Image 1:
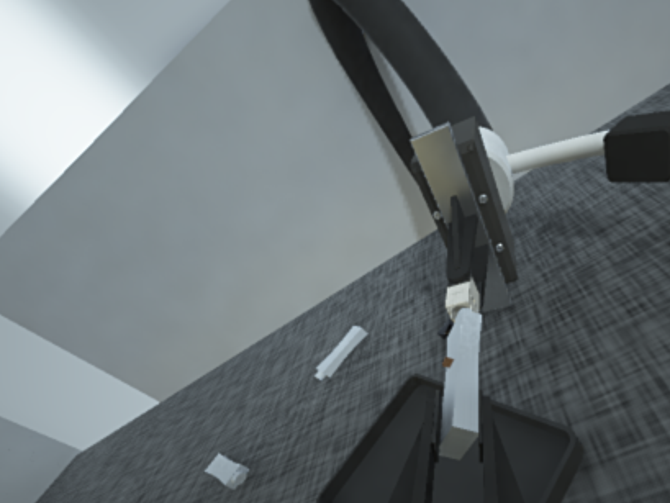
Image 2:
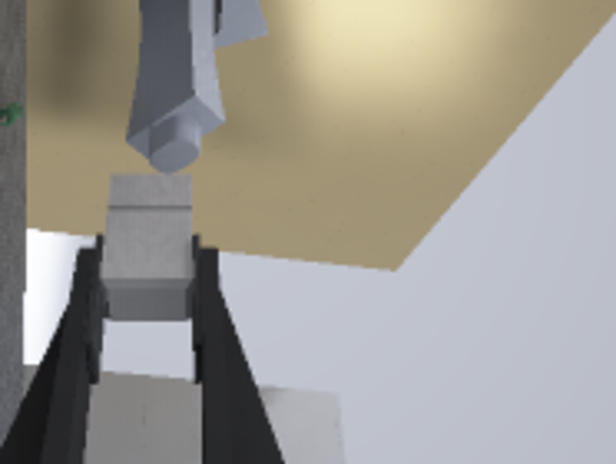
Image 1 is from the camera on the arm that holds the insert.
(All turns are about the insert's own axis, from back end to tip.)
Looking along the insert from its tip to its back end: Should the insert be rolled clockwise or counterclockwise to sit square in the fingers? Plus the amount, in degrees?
clockwise, 22°
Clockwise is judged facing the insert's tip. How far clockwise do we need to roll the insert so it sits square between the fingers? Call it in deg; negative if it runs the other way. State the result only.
22
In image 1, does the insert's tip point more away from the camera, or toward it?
away
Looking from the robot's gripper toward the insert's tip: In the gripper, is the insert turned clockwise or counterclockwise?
clockwise
